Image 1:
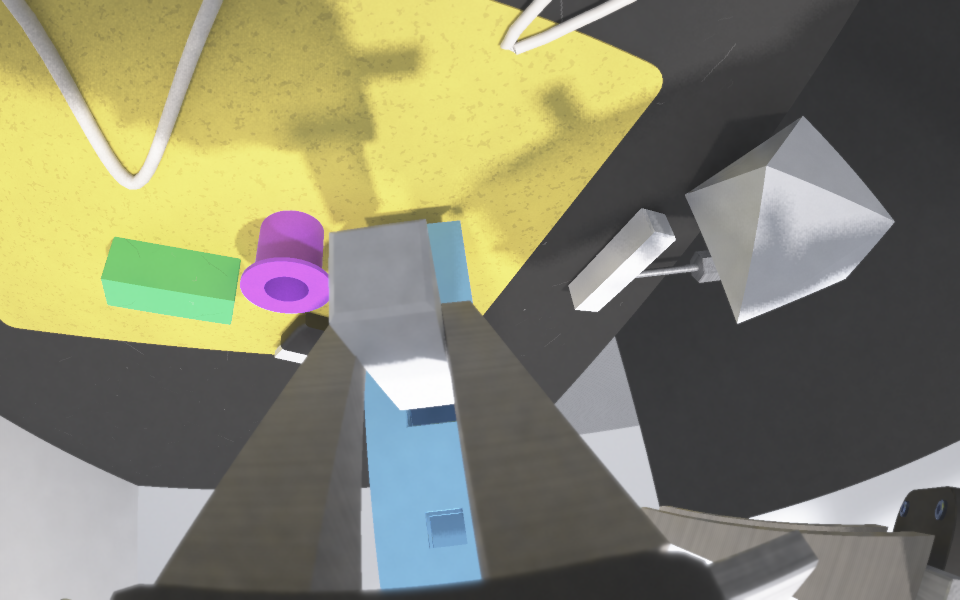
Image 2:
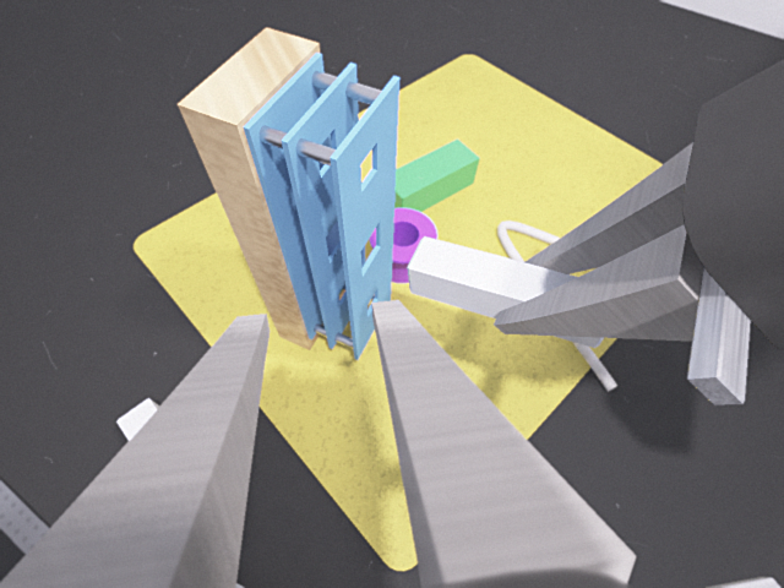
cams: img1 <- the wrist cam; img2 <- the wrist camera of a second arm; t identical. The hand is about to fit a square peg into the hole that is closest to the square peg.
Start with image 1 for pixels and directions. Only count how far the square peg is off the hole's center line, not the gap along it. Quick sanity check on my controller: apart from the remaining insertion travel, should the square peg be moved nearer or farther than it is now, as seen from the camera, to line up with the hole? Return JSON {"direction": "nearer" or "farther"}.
{"direction": "farther"}
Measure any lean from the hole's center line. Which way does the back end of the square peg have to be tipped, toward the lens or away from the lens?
Away from the lens
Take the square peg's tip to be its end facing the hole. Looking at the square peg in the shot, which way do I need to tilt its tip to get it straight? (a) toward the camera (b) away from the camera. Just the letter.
a
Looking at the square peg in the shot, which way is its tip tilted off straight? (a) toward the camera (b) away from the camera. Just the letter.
b
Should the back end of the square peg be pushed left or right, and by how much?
Right, 3°
